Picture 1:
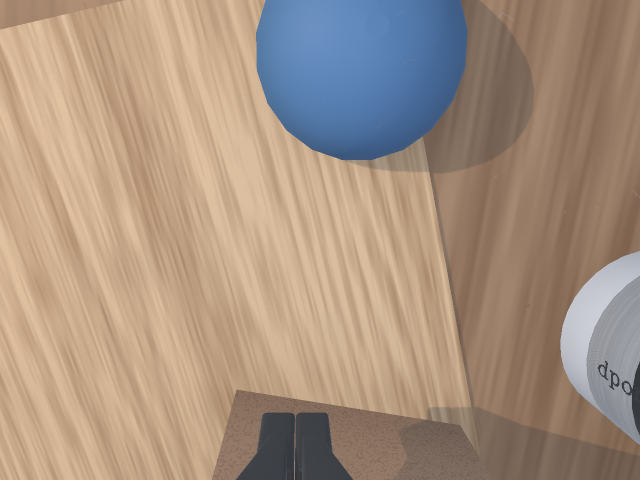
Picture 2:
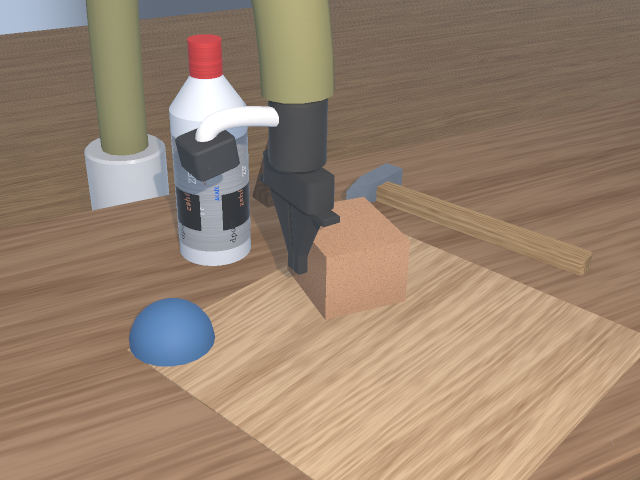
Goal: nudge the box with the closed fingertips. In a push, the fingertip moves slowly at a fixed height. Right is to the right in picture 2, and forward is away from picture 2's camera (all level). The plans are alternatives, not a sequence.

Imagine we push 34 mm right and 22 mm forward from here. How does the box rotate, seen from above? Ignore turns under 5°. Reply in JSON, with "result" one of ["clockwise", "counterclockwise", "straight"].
{"result": "counterclockwise"}

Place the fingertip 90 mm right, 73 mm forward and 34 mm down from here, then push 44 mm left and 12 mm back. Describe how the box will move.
It slides, and turns counterclockwise by about 10° (seen from above).

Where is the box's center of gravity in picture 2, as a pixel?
(345, 255)
